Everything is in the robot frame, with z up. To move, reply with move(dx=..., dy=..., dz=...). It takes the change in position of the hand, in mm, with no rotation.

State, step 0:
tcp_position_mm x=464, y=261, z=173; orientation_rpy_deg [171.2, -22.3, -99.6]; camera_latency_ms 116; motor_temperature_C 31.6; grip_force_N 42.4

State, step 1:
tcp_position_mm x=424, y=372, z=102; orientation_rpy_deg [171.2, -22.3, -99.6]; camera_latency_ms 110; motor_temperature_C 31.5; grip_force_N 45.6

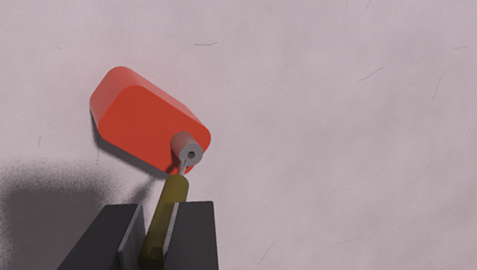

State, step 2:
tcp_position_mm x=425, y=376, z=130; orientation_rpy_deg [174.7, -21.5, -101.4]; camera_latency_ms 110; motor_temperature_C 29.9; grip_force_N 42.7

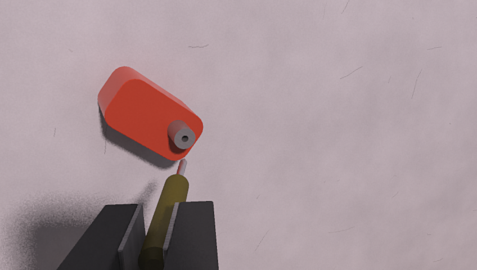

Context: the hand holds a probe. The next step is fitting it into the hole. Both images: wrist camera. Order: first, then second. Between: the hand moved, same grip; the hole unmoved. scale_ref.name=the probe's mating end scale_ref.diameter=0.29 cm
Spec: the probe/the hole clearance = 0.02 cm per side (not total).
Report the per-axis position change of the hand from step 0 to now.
x=-39, y=115, z=-43
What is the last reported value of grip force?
42.7 N
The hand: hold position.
move(dx=0, dy=0, dz=0)
